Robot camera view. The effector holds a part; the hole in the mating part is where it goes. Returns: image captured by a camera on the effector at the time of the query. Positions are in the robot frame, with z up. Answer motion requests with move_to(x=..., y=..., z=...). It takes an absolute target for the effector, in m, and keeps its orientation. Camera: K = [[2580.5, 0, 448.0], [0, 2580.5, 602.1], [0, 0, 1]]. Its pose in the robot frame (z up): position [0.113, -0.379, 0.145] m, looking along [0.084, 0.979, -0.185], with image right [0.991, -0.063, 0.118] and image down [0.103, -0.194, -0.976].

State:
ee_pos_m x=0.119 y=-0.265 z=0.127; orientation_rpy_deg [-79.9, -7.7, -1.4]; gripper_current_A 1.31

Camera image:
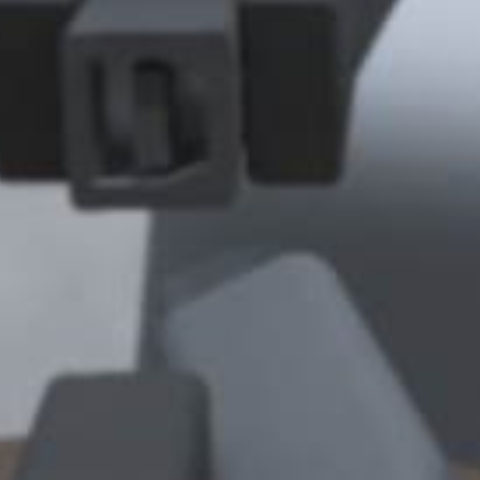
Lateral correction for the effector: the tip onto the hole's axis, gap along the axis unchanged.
move_to(x=0.111, y=-0.266, z=0.132)
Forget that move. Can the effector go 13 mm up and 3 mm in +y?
move_to(x=0.119, y=-0.262, z=0.140)
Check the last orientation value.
[-79.9, -7.7, -1.4]
